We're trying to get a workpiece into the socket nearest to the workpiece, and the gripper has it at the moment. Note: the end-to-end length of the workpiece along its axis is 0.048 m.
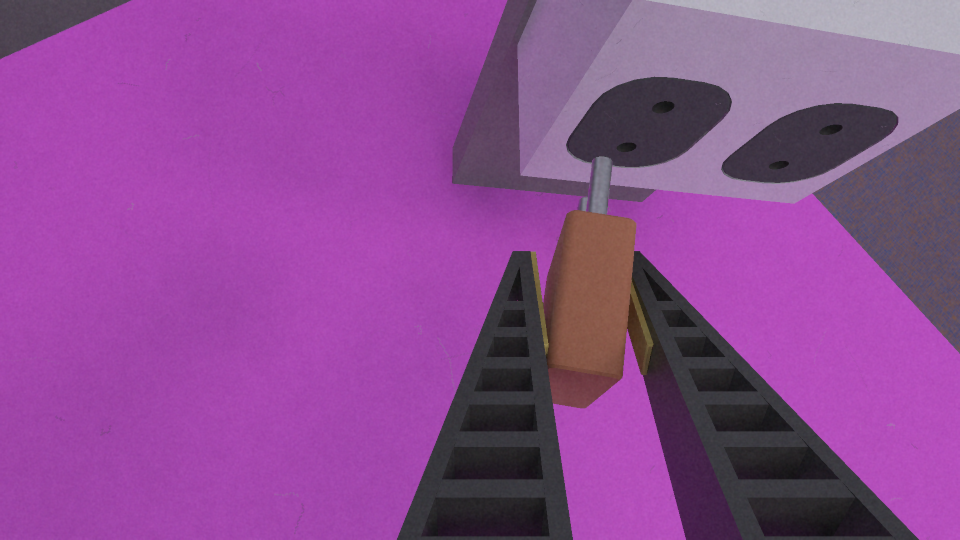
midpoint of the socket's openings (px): (643, 128)
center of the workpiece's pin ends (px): (594, 181)
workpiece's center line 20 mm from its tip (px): (585, 261)
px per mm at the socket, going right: 4.3
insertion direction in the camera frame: [0.00, -0.95, 0.30]
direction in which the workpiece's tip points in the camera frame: [0.17, -0.92, 0.34]
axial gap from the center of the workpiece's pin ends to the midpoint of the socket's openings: 16.0 mm
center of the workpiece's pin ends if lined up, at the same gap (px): (649, 188)
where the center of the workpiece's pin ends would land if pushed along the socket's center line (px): (590, 119)
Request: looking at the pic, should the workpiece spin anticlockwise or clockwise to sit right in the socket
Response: clockwise
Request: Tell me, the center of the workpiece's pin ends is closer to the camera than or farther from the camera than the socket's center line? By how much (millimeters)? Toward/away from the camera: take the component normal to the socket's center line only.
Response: 7.1 mm closer
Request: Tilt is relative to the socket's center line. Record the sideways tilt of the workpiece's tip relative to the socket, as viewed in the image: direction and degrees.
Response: Right, 9°
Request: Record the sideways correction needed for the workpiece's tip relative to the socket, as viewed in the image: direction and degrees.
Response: Left, 9°
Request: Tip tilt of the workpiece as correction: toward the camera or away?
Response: As correction, the tip should be tilted 5° toward the camera.
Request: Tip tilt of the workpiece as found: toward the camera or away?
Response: As found, the tip is tilted 5° away from the camera.
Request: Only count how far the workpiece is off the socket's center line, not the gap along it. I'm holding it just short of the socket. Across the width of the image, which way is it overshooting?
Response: To the left.
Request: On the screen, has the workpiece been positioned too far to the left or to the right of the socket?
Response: It has been positioned too far to the left.
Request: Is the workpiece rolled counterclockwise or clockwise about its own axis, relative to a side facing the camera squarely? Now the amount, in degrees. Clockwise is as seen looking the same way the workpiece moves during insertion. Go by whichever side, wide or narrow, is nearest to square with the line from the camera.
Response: 7° clockwise
